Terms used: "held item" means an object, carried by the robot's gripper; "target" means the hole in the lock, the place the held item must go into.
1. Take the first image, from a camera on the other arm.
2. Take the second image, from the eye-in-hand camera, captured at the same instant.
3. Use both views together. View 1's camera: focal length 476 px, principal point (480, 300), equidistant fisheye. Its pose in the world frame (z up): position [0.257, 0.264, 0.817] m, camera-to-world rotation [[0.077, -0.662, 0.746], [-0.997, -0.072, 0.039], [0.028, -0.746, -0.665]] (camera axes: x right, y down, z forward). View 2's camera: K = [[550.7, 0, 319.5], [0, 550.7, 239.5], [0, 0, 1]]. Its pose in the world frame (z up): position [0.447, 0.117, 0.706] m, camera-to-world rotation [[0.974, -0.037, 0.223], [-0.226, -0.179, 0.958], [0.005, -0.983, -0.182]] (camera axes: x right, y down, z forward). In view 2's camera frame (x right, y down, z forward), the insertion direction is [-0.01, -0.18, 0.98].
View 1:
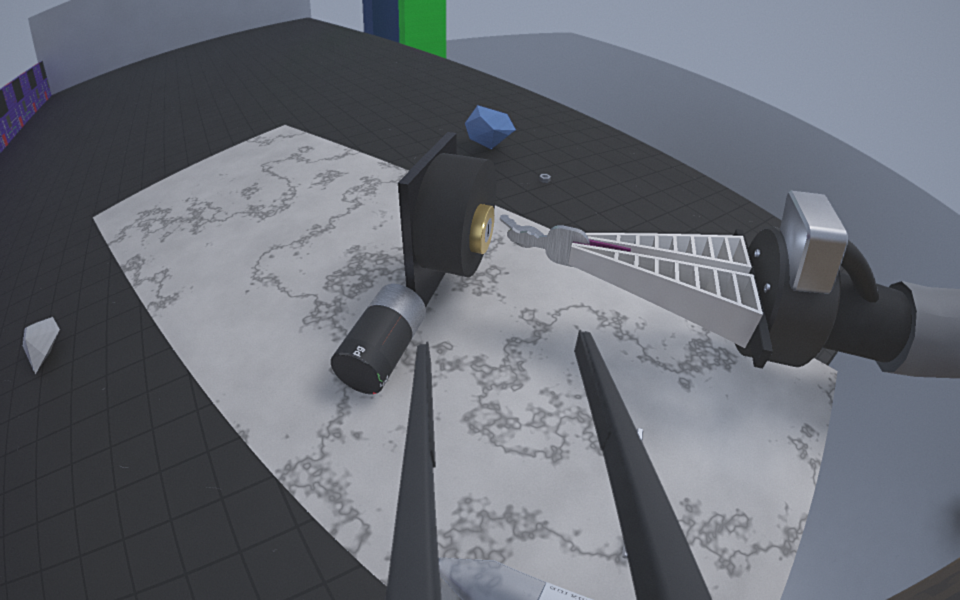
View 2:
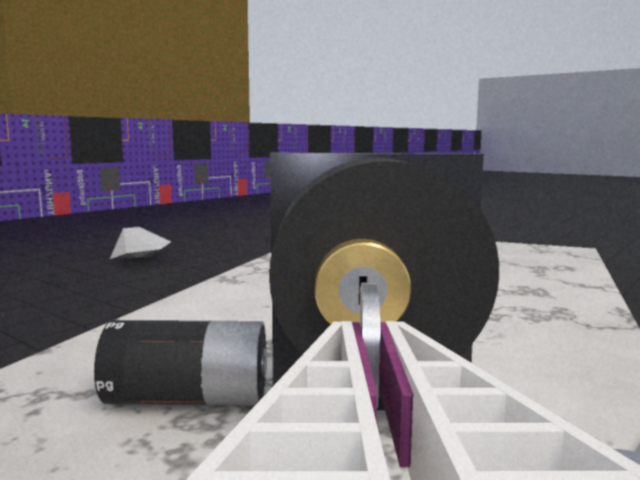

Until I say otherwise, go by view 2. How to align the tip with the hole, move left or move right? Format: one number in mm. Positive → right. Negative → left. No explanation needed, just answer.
+0.4
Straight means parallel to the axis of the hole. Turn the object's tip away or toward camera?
toward
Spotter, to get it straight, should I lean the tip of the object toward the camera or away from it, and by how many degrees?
Toward the camera, 2°
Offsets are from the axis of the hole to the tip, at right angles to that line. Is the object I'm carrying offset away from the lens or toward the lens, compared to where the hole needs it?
It's offset toward the lens.
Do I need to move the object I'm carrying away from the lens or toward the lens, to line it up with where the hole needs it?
I need to move it away from the lens.
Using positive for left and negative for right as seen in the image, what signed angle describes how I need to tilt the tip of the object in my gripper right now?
3°
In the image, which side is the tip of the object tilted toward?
Right
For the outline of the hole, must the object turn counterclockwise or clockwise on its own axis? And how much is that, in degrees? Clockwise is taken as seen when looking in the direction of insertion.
0 degrees
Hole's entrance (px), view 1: (488, 230)
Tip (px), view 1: (507, 233)
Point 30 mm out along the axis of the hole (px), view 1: (537, 239)
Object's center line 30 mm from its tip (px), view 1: (556, 244)
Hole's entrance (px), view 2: (363, 290)
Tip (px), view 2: (364, 298)
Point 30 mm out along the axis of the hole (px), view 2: (373, 322)
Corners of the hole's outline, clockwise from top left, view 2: (359, 275), (367, 275), (366, 304), (358, 304)
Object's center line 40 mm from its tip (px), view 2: (369, 349)
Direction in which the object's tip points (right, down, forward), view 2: [0.05, -0.16, 0.99]
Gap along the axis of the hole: 12.1 mm
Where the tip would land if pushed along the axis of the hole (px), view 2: (360, 287)
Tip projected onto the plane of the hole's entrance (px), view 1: (488, 229)
